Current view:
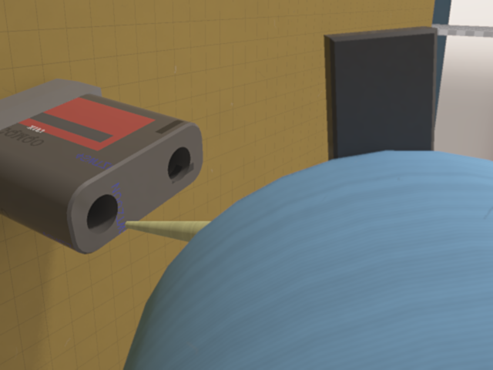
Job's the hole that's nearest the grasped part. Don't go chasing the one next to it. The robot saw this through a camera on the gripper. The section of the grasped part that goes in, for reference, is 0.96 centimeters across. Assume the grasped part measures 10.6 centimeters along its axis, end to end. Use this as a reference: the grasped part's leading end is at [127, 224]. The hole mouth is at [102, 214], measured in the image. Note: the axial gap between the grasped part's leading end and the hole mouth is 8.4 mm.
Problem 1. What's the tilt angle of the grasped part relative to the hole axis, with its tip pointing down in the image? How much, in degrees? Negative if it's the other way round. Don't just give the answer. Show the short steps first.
Tip at [127, 224]
20 mm back along its center line: [188, 231]
If it were straight, that would be at [182, 248]
The difference has a component of 17.8 px up in the image
At about 3.78 px/mm, that's 17.8 / 3.78 = 4.7 mm
Its back end leans asin(4.7 / 20) = 14° that way, so its tip points down in the image
Answer: 14
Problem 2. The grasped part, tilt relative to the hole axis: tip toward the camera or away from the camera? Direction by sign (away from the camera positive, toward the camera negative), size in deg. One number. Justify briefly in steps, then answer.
Tip at [127, 224]
20 mm back along its center line: [188, 231]
If it were straight, that would be at [182, 248]
The difference has a component of 0.1 px away from the camera
At about 1.97 px/mm, that's 0.1 / 1.97 = 0.1 mm
Its back end leans asin(0.1 / 20) = 0° that way
Answer: 0
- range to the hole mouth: 16.0 cm
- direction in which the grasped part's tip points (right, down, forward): [-0.91, -0.06, 0.41]
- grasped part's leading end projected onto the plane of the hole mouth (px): [105, 215]
